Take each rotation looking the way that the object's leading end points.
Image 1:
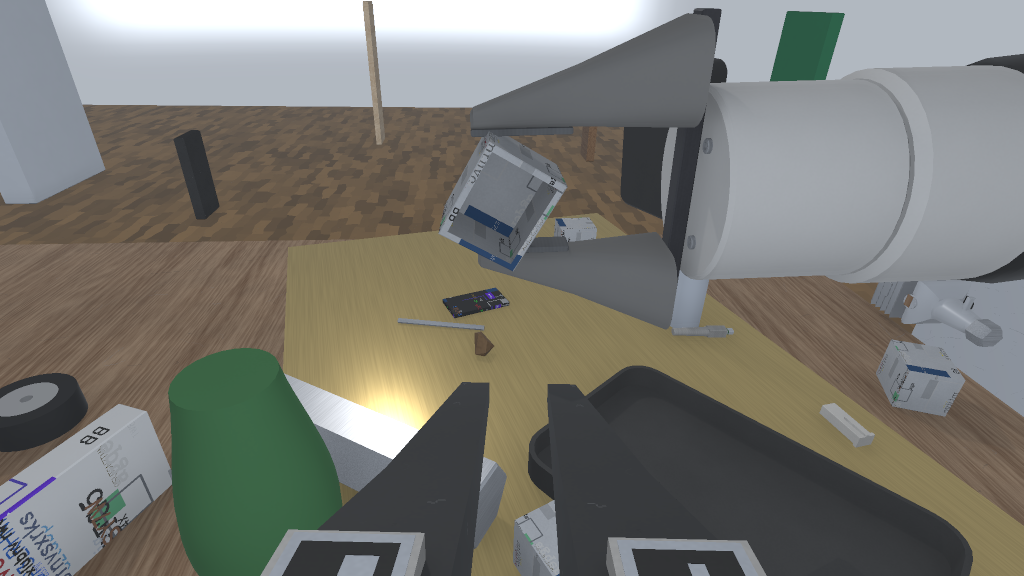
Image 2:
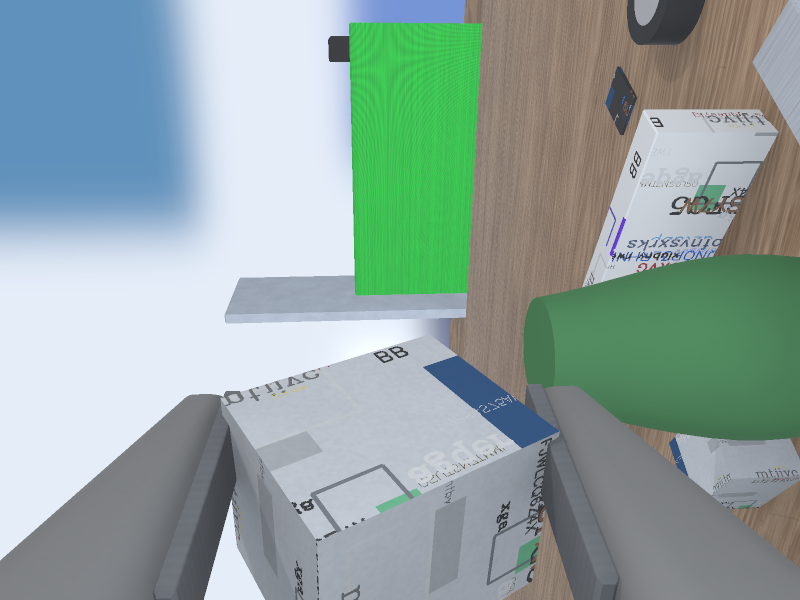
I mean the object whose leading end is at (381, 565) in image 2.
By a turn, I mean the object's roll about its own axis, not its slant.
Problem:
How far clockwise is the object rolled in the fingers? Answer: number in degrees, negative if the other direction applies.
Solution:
-31
